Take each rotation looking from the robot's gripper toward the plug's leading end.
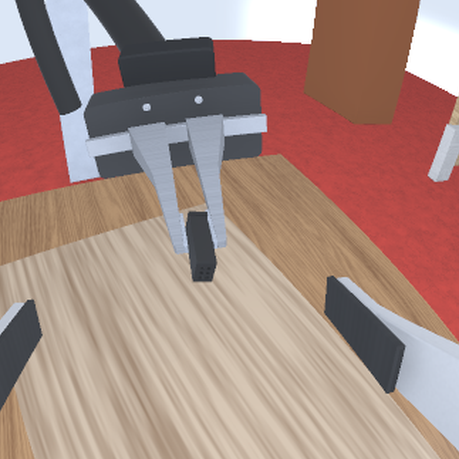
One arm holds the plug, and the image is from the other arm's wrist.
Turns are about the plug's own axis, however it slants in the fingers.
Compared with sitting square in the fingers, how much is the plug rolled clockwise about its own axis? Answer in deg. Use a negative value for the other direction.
-14
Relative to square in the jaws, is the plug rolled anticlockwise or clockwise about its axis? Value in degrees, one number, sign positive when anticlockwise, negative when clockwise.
14
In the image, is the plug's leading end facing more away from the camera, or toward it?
toward
